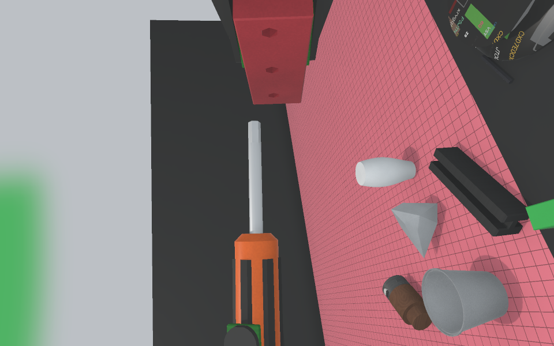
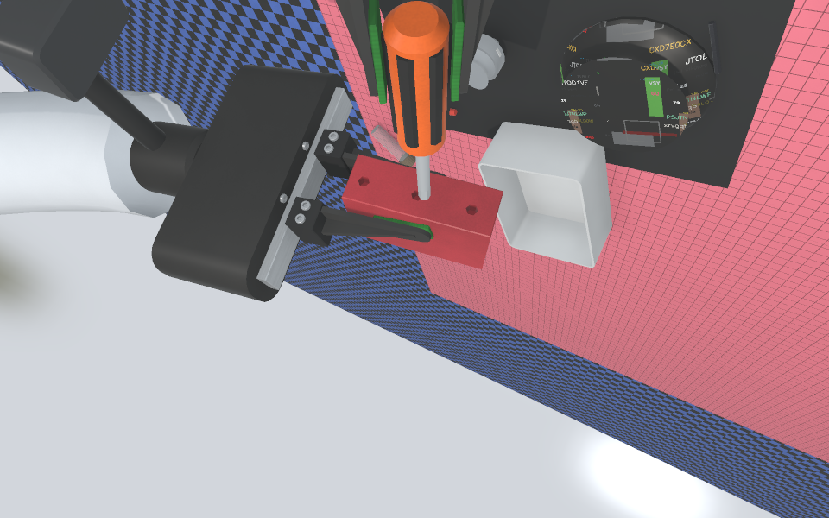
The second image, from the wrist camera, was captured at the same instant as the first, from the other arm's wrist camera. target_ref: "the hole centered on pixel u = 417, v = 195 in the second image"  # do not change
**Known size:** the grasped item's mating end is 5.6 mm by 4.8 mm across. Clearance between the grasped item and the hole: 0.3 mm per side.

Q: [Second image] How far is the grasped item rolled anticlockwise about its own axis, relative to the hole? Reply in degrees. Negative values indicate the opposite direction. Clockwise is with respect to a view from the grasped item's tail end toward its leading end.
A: 18
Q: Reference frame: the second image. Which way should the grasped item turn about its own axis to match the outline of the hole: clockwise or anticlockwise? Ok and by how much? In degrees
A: clockwise, 18°
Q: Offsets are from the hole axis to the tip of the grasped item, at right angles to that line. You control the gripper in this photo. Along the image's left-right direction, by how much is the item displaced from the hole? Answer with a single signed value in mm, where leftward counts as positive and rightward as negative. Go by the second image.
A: -4 mm
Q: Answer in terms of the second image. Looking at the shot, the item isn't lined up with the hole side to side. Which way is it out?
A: Right
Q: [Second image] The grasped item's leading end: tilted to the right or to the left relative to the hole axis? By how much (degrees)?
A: 0°
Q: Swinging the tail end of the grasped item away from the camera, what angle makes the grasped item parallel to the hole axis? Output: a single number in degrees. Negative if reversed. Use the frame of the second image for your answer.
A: 0
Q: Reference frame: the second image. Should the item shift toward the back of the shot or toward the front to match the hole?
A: Toward the back
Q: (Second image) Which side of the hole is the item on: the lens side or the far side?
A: the lens side
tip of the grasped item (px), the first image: (254, 122)
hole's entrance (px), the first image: (272, 70)
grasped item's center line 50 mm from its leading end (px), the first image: (256, 236)
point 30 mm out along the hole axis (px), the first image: (273, 137)
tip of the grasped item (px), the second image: (424, 195)
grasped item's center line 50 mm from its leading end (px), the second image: (421, 137)
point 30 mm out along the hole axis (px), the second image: (414, 166)
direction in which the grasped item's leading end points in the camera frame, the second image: [0.04, 0.32, 0.95]
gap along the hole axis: 21 mm
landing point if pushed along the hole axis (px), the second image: (425, 213)
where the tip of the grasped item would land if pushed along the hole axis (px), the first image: (253, 77)
